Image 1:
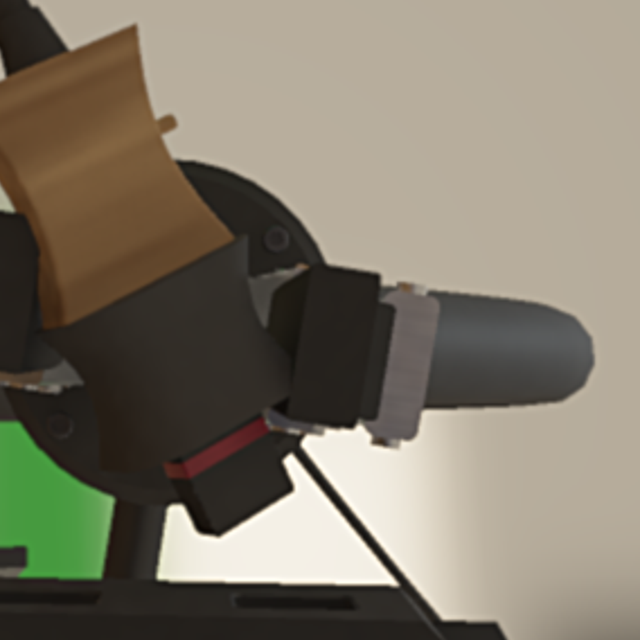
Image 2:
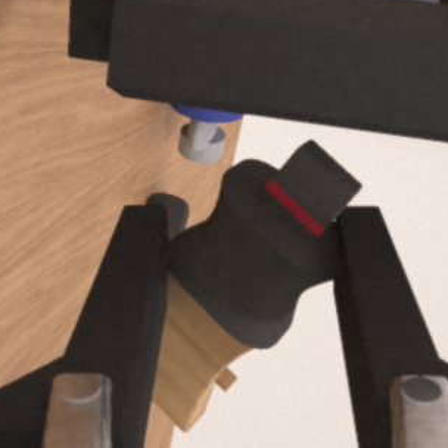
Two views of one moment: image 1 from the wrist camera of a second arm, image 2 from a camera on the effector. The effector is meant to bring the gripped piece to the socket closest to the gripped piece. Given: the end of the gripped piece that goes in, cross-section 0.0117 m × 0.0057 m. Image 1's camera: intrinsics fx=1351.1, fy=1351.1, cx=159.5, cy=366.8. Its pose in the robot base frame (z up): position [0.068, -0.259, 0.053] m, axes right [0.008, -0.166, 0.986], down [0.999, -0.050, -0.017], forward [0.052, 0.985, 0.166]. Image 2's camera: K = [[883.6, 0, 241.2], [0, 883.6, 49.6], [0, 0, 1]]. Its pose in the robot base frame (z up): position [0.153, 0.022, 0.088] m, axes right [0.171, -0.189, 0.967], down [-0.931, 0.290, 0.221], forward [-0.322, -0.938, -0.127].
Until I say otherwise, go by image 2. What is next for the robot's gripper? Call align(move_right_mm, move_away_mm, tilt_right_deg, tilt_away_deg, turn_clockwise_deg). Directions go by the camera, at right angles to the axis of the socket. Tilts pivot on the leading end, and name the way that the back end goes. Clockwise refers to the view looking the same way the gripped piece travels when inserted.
align(4.2, 5.6, 27, -2, 26)

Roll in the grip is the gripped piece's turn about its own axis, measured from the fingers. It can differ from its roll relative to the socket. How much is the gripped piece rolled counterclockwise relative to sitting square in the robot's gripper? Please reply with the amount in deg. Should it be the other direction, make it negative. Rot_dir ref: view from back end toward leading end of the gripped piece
+29

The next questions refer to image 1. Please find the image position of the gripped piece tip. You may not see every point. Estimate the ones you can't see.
(247,513)

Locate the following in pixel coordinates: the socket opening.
(294,601)

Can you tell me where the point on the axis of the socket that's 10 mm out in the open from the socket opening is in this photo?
(296,512)

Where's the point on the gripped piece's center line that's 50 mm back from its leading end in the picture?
(60,113)

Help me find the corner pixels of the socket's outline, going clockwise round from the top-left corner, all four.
(233,593), (349,595), (358,610), (236,607)

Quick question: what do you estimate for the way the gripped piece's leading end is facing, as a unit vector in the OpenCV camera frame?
[0.42, 0.90, 0.14]

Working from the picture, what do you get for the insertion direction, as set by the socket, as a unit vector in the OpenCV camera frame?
[-0.02, 1.00, 0.05]

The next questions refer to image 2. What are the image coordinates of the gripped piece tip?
(332,165)

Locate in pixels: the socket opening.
(371,107)

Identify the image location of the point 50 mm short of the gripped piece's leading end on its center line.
(167,357)

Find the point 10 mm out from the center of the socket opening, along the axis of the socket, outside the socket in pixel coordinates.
(359,162)

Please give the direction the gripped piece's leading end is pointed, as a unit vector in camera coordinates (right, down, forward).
[0.56, -0.74, -0.37]

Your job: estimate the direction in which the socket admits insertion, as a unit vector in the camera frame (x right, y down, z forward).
[0.14, -0.94, -0.32]

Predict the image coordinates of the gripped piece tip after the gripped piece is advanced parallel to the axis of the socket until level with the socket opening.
(342,114)

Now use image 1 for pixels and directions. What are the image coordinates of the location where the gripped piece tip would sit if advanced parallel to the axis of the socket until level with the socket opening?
(245,591)

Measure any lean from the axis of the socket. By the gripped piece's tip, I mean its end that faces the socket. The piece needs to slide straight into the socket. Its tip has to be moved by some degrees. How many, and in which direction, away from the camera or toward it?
9 degrees, toward the camera.

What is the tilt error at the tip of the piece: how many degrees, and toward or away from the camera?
9° away from the camera

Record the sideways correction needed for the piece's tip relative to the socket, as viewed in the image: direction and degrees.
Left, 25°

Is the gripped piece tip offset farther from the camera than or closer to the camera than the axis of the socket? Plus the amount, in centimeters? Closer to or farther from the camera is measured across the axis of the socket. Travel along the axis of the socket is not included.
Farther, 0.44 cm
